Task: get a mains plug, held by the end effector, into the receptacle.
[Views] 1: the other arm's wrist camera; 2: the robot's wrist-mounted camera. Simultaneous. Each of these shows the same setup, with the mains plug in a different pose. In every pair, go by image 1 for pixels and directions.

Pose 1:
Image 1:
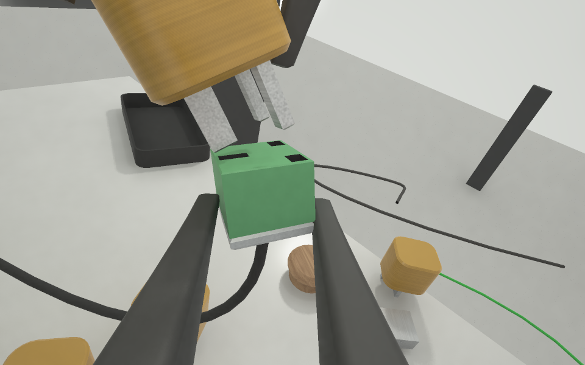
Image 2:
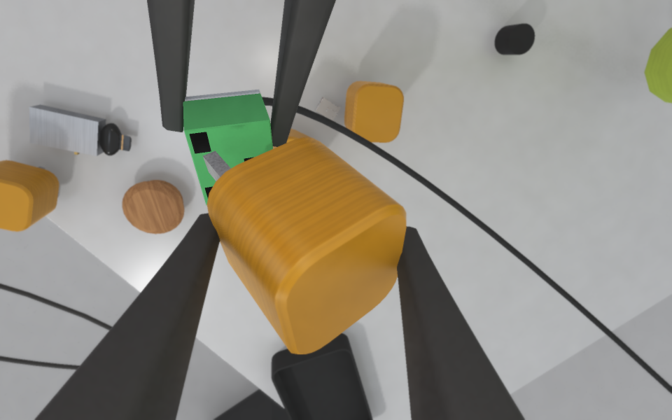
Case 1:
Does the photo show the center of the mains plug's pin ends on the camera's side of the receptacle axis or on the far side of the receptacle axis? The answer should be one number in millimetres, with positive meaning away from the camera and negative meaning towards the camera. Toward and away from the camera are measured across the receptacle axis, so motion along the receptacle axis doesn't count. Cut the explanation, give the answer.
-0.5

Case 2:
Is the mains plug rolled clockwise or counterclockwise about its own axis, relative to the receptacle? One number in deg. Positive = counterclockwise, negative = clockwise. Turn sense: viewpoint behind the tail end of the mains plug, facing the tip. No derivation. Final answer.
4
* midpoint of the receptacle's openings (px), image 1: [256, 153]

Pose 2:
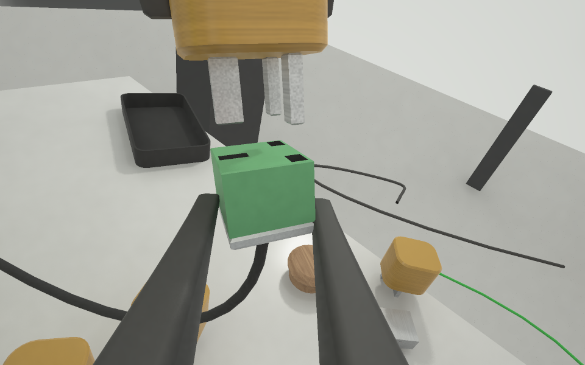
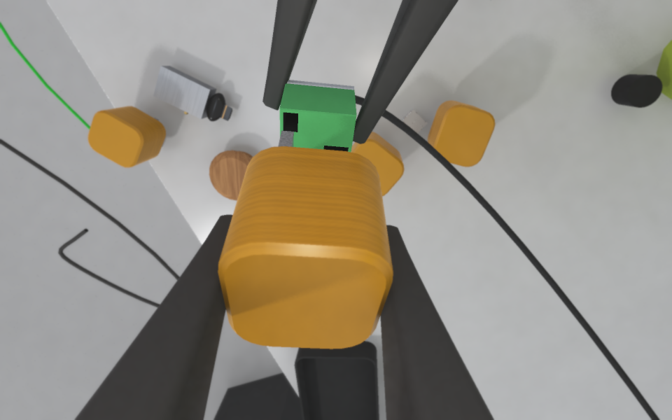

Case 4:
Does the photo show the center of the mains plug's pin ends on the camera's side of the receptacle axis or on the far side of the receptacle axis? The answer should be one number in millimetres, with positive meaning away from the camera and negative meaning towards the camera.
0.0

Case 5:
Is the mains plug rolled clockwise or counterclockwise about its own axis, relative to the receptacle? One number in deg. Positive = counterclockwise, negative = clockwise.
0
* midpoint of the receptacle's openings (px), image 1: [256, 153]

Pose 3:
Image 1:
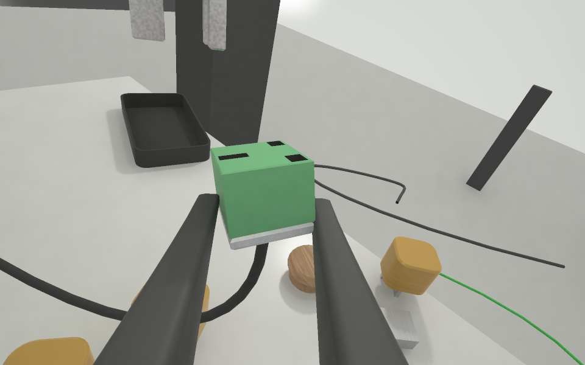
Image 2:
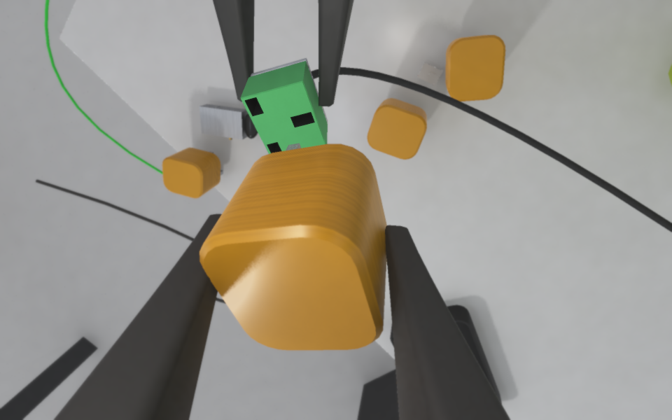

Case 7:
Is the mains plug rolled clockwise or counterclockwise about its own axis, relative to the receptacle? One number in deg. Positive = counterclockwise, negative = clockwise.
-1
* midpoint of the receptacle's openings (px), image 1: [256, 153]

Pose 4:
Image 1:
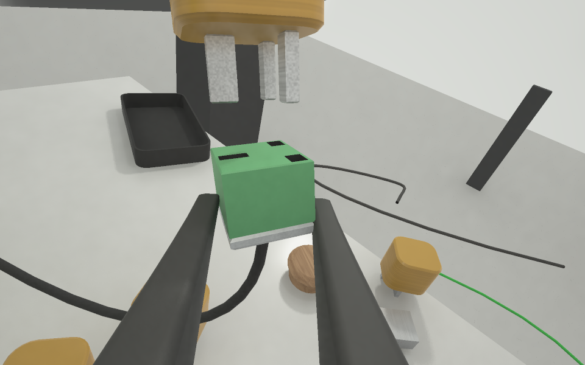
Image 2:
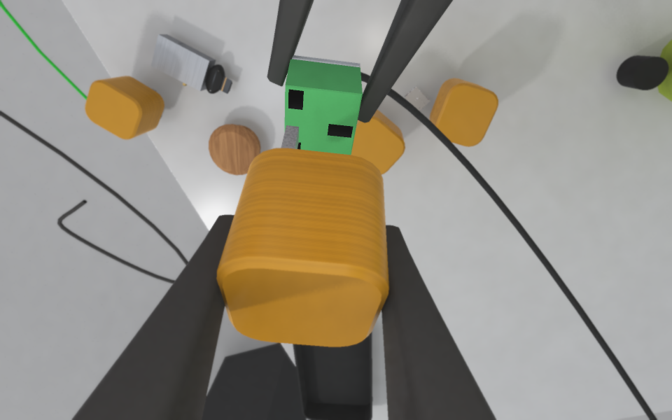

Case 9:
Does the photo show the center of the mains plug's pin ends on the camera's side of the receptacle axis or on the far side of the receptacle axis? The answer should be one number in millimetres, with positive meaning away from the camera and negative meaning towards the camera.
2.1

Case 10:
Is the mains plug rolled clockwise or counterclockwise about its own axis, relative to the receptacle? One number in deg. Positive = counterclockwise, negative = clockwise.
1
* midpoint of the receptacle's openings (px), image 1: [256, 153]

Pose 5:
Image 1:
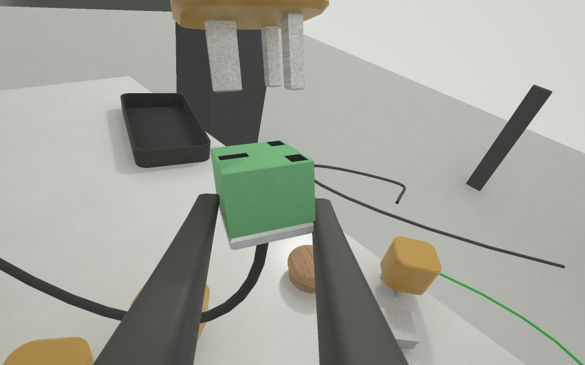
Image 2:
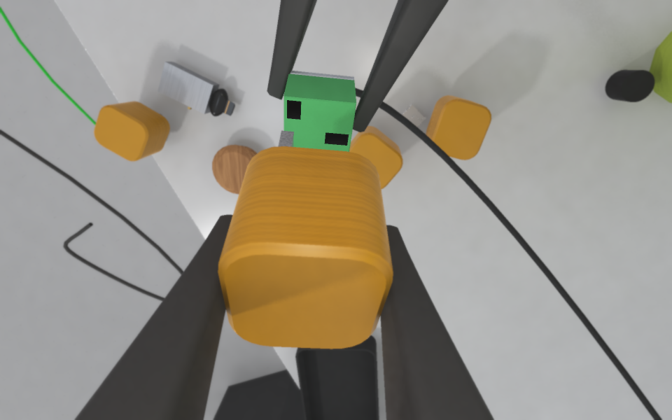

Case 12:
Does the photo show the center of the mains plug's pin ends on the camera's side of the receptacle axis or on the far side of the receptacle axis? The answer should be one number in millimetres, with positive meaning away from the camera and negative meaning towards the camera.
-0.2

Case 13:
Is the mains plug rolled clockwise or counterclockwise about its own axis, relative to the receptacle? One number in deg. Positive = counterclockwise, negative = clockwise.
0
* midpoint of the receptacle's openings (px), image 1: [256, 153]
